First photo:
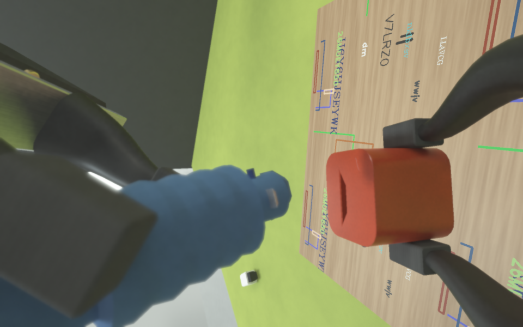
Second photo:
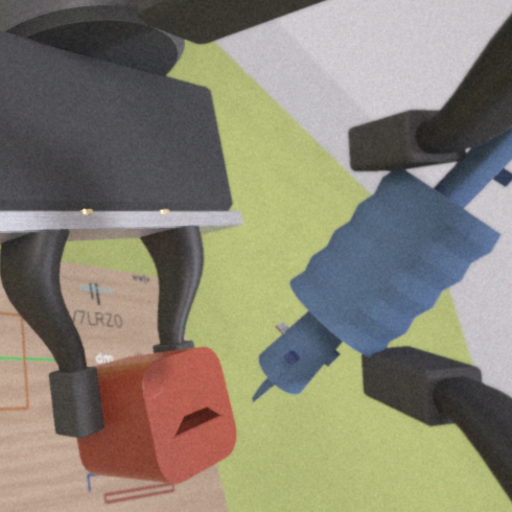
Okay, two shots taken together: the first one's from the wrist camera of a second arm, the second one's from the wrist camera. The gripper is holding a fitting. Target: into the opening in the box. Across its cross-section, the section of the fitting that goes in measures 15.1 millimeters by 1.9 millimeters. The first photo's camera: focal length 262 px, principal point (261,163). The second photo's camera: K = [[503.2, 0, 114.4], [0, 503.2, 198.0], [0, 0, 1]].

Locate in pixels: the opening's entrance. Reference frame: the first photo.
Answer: (343,198)
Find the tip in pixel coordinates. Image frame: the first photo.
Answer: (288,188)
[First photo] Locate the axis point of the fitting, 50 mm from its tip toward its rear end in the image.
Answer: (147,240)
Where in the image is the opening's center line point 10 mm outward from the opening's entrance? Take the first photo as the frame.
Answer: (320,199)
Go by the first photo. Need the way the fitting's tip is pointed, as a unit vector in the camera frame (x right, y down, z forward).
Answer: [0.64, -0.13, 0.76]
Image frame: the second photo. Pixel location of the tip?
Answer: (257,396)
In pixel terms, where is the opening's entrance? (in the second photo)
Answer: (198,418)
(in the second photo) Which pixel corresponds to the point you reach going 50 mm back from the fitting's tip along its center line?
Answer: (408,239)
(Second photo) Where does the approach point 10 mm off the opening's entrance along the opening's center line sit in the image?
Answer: (227,418)
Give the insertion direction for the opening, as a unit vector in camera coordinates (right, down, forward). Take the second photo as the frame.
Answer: [-0.65, 0.31, 0.70]
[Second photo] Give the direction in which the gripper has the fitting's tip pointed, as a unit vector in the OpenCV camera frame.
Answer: [-0.52, 0.78, 0.34]
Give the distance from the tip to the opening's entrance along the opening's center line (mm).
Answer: 24.9 mm
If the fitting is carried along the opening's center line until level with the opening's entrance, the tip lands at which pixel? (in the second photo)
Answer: (180,399)
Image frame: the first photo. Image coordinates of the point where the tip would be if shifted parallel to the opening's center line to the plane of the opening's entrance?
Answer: (352,185)
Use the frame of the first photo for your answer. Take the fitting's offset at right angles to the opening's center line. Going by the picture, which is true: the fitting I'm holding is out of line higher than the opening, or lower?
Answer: higher
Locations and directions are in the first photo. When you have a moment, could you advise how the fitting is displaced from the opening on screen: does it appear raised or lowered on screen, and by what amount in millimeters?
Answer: Raised, 4.6 mm
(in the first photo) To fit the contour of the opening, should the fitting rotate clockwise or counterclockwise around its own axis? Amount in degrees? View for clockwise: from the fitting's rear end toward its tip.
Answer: Clockwise, 6°
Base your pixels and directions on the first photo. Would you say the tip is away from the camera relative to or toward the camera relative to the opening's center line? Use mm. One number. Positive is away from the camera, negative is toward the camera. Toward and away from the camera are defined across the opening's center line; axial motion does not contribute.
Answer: -6.7
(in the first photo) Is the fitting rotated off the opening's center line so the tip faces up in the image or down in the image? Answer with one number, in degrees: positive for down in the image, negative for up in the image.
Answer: -11
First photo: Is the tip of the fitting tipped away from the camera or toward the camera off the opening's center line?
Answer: Away
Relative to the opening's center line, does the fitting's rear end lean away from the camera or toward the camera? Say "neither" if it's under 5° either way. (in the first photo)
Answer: Toward
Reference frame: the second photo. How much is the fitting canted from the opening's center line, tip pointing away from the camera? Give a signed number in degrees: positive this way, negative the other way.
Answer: -1
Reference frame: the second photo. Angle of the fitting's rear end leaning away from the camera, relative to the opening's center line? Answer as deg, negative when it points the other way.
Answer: 1
